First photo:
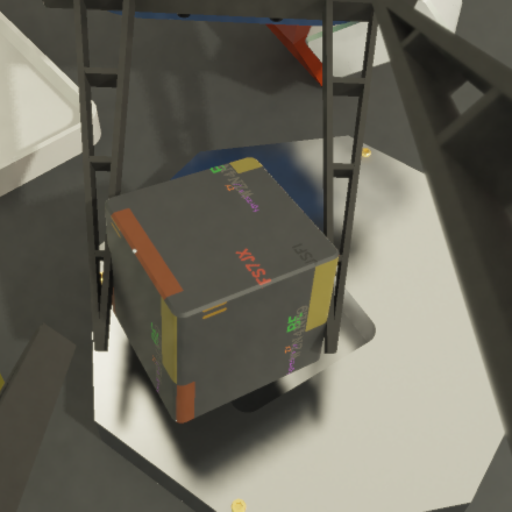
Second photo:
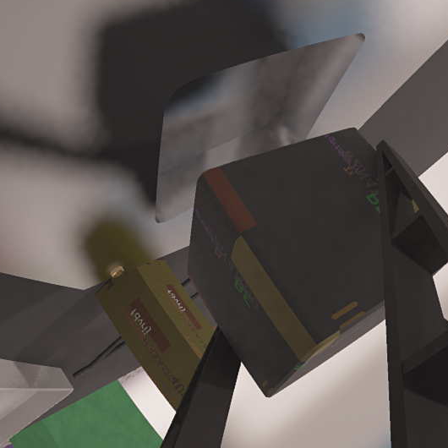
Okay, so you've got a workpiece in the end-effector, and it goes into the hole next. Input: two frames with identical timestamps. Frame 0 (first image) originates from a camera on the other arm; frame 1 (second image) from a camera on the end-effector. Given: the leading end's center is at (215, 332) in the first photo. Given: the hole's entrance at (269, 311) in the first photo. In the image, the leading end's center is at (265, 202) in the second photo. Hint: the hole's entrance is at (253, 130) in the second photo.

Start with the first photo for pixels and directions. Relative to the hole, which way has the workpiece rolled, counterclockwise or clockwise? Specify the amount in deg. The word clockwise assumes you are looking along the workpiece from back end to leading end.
clockwise, 2 degrees
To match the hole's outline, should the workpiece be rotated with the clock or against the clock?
against
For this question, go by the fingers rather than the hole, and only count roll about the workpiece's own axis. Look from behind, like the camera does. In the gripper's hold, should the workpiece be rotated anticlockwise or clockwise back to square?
It should be rotated clockwise by 30 degrees.
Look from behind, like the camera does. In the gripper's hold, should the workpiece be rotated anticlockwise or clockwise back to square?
It should be rotated clockwise by 30 degrees.
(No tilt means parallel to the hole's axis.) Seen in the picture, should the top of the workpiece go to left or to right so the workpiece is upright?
left
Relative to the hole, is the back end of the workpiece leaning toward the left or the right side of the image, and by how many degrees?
Toward the right side, 3 degrees
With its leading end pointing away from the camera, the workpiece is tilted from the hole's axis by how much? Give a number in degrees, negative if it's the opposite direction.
-10
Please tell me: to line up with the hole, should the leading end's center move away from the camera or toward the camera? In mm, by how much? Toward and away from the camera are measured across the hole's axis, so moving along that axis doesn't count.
away, 14.6 mm
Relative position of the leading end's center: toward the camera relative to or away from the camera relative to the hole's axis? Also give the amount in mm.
toward, 14.6 mm
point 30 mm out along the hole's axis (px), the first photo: (272, 261)
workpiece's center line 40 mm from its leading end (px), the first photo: (219, 241)
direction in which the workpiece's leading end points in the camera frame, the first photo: [-0.10, 0.79, 0.61]
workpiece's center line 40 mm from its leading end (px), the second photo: (345, 313)
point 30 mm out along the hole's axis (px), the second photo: (326, 222)
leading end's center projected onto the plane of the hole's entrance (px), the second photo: (243, 173)
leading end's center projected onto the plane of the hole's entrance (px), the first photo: (215, 350)
